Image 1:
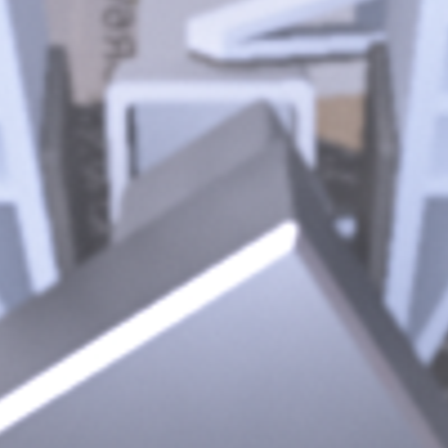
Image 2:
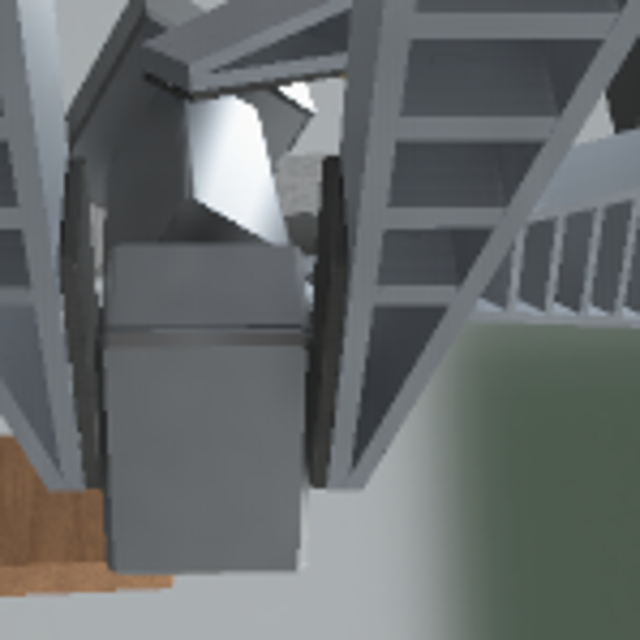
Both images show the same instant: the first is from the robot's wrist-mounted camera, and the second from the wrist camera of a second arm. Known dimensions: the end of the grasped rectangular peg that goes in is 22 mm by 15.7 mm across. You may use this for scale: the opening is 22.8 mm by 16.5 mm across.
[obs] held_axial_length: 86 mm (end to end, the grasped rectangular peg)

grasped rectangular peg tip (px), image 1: (225, 192)
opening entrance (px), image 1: (212, 163)
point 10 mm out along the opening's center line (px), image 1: (211, 178)
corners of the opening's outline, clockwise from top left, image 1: (124, 102), (296, 99), (297, 221), (130, 224)
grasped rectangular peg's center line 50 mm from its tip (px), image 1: (226, 332)
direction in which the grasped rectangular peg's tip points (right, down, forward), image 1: [-0.04, -0.43, 0.90]
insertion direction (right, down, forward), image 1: [-0.04, -0.38, 0.92]
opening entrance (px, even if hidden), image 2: (206, 359)
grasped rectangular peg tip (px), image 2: (195, 301)
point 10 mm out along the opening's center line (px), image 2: (206, 322)
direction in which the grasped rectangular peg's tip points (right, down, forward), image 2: [0.06, 0.54, -0.84]
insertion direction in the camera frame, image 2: [0.01, 0.54, -0.84]
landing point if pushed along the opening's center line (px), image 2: (194, 345)
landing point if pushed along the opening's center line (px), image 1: (225, 172)

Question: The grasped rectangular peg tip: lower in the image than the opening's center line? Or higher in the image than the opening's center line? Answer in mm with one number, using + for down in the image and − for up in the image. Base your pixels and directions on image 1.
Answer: +1.3

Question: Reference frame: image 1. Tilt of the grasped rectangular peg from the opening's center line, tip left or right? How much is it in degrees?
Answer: 0 degrees

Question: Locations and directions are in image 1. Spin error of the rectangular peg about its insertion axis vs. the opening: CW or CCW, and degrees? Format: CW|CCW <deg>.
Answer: CCW 32

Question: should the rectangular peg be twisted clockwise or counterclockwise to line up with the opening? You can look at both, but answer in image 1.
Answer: clockwise

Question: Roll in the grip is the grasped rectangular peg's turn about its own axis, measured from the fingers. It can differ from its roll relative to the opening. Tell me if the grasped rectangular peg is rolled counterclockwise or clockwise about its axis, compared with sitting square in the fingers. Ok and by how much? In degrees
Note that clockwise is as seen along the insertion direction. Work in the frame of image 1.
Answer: counterclockwise, 32 degrees

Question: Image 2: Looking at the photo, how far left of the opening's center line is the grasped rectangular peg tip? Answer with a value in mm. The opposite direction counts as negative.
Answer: +1.4

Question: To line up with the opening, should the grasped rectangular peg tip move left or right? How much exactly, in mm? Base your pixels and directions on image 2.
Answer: right, 1.4 mm

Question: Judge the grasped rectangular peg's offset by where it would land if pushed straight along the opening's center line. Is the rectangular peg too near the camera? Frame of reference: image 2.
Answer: Yes

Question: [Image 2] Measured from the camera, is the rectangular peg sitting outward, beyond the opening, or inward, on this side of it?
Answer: Inward
